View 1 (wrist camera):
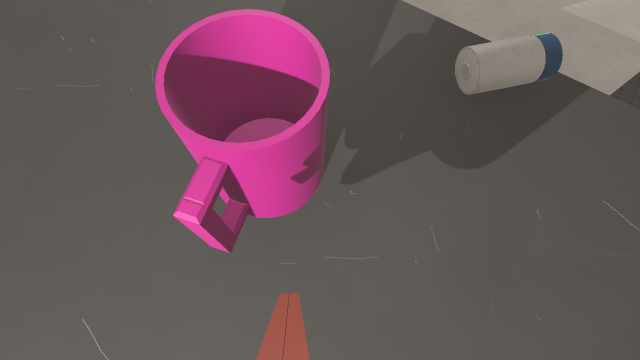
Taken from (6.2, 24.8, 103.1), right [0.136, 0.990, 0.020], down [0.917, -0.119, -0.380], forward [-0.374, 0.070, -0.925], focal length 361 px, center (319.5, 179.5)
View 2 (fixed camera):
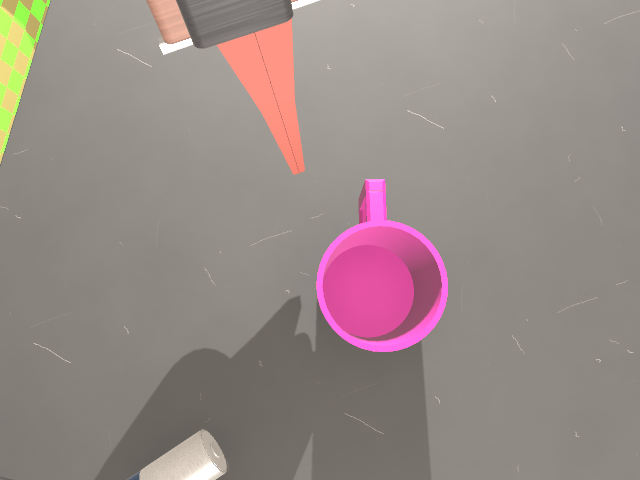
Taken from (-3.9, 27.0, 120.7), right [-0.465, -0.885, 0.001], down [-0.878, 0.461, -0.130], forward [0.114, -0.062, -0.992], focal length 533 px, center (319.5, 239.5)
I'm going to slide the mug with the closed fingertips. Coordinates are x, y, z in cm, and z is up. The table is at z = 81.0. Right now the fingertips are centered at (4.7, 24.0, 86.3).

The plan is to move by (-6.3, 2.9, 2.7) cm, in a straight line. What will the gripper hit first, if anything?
Nothing

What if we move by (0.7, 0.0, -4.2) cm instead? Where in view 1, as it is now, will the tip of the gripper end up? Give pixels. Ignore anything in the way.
(295, 315)

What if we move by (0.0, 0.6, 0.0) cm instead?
(302, 294)

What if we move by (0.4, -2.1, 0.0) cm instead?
(242, 313)

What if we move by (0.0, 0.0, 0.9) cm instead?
(288, 294)

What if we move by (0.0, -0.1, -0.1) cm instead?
(286, 296)

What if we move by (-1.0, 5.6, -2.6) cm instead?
(396, 266)
